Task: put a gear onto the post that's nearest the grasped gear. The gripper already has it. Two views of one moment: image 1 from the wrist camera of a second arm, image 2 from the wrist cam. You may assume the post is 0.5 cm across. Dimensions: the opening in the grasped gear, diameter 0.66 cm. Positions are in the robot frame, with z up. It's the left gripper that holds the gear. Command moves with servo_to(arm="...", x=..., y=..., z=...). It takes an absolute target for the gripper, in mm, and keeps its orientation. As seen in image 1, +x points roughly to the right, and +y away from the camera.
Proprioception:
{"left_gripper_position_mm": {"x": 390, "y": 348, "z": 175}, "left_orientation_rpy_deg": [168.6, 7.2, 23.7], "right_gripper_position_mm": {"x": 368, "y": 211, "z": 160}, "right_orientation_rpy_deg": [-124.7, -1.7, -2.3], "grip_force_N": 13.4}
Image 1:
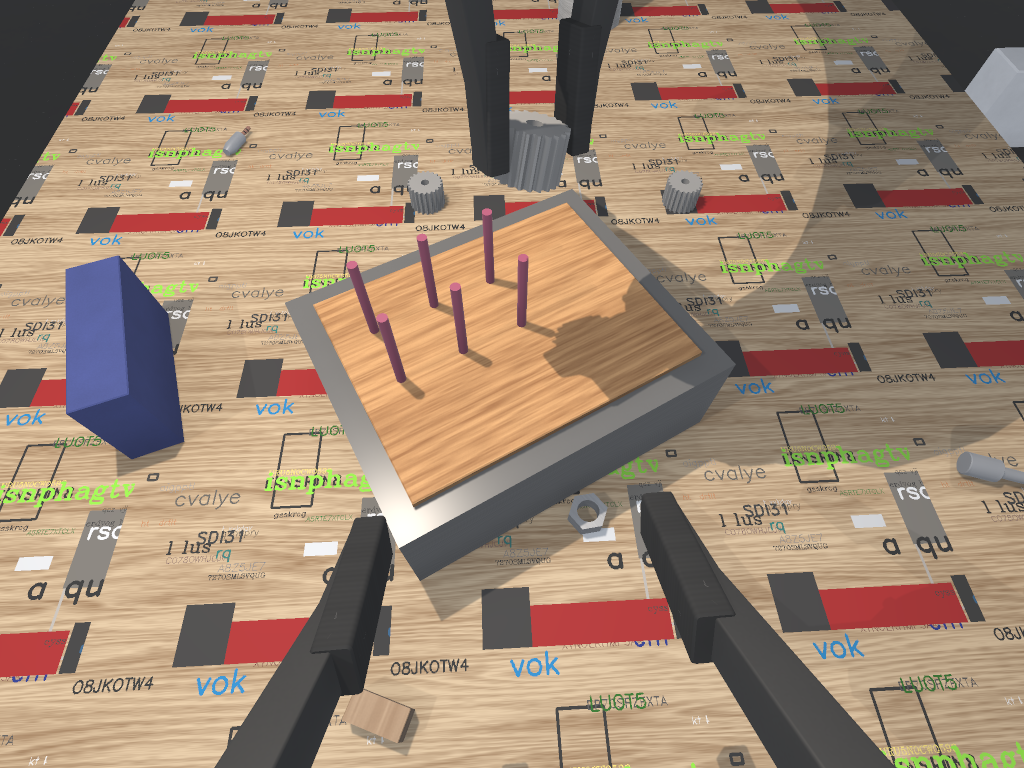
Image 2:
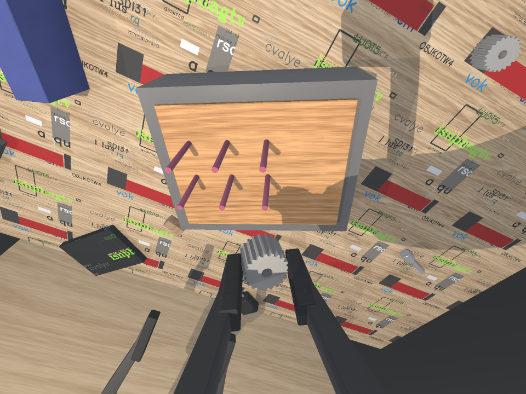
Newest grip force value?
13.4 N
